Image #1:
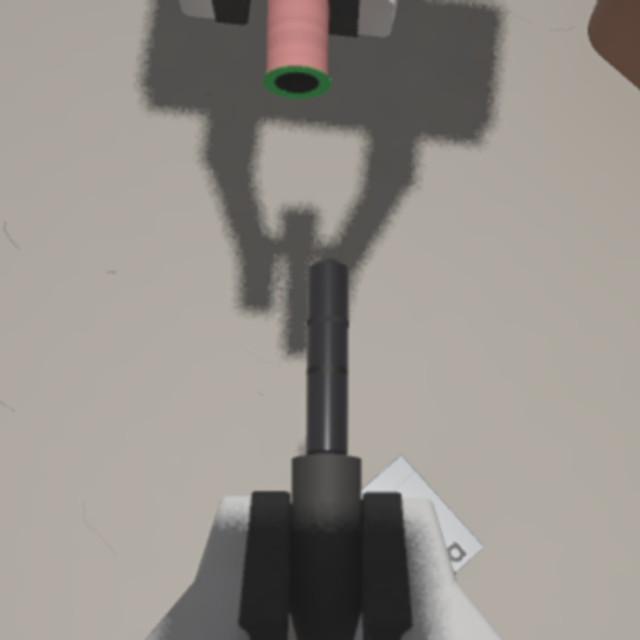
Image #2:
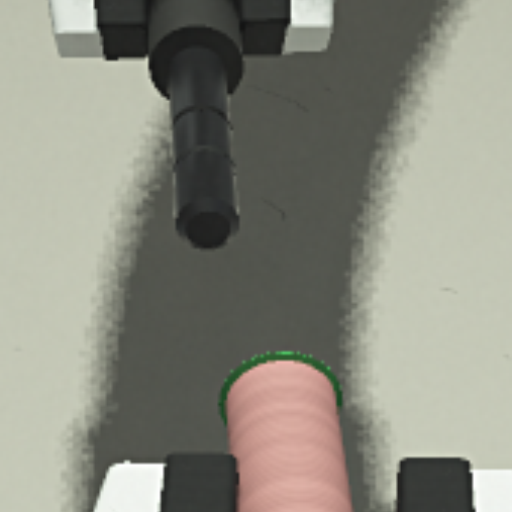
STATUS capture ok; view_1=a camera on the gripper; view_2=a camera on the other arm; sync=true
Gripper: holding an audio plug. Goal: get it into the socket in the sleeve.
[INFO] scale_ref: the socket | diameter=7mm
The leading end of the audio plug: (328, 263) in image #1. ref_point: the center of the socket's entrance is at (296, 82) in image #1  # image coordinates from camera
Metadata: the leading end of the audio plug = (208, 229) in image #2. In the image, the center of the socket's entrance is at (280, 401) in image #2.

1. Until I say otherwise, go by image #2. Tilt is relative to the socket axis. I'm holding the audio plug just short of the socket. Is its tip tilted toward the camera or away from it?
Away from the camera.

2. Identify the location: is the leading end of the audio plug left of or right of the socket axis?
Left

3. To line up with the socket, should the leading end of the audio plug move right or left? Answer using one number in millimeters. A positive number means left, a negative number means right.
-5.2
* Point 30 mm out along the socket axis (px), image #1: (294, 276)
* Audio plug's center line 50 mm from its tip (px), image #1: (325, 595)
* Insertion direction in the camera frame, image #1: [0.01, -1.00, 0.05]
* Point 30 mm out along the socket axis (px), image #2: (259, 214)
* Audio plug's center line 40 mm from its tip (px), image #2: (193, 21)
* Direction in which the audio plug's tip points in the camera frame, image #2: [0.09, 0.68, -0.73]
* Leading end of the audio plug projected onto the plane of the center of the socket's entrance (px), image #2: (220, 406)
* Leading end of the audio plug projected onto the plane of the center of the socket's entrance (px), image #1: (330, 83)

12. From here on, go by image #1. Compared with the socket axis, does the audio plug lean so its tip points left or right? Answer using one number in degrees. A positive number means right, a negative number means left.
0

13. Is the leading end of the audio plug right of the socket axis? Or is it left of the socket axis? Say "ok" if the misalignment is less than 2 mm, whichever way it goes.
Right

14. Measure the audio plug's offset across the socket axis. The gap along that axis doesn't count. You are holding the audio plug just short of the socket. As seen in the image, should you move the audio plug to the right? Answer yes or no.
No
